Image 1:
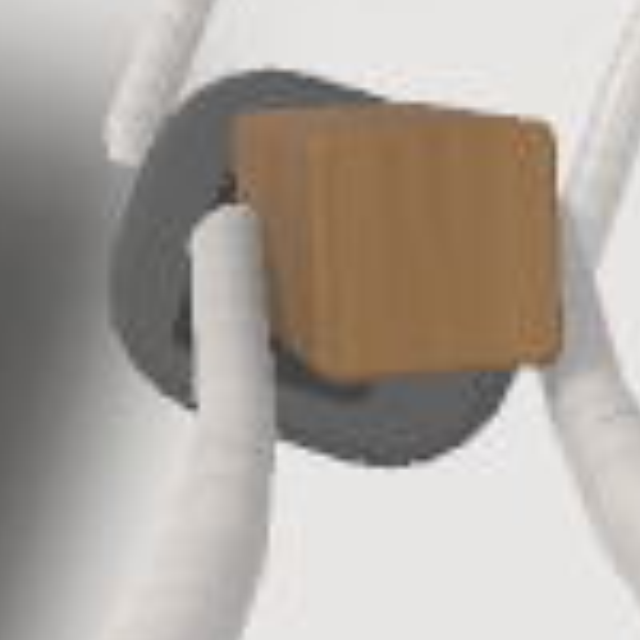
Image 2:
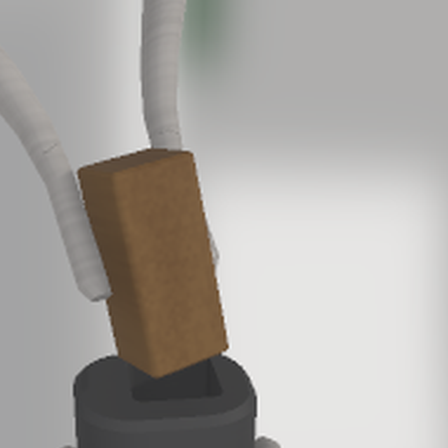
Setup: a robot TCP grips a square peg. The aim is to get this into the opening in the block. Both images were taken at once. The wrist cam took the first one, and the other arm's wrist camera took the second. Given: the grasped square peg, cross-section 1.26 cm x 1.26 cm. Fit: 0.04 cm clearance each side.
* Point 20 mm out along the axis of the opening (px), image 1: (312, 260)
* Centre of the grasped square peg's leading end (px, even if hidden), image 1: (337, 207)

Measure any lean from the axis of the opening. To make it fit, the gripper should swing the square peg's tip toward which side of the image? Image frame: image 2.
Left

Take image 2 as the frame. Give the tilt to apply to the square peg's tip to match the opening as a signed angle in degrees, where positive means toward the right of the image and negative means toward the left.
-10.6°
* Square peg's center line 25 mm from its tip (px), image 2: (138, 187)

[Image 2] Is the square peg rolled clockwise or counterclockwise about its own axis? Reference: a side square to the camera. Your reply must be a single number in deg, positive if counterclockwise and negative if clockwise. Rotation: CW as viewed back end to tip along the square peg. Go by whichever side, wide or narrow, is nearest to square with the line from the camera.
24.9

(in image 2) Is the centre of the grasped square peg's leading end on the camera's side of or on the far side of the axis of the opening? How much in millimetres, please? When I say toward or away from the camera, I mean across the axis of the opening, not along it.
Camera's side, 5 mm

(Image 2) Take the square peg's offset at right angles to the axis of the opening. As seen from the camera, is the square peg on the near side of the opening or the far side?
near
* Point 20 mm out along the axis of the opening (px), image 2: (173, 254)
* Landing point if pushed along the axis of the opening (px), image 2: (172, 392)
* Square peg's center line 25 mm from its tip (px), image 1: (422, 244)

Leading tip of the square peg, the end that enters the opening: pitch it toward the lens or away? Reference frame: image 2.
Away

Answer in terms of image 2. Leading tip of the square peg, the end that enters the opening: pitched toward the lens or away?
Toward the lens
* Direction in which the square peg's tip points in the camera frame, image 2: [0.20, 0.93, 0.31]
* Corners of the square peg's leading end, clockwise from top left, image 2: (120, 357), (187, 332), (227, 350), (156, 379)
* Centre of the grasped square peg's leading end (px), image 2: (172, 354)
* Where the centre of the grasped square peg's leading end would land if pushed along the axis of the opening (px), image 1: (332, 216)
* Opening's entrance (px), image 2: (173, 377)

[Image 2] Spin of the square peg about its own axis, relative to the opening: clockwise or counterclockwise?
Counterclockwise

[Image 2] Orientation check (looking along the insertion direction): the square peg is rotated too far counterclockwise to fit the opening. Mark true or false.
True
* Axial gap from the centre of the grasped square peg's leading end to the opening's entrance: 6 mm
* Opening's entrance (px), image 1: (300, 279)
